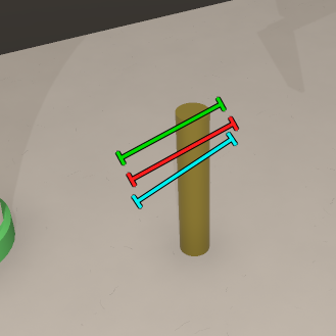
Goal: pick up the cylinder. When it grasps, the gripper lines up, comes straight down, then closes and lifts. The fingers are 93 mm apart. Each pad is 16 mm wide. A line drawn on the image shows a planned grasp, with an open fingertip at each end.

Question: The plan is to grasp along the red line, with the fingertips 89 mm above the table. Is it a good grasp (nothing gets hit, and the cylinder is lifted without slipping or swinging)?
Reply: Yes.
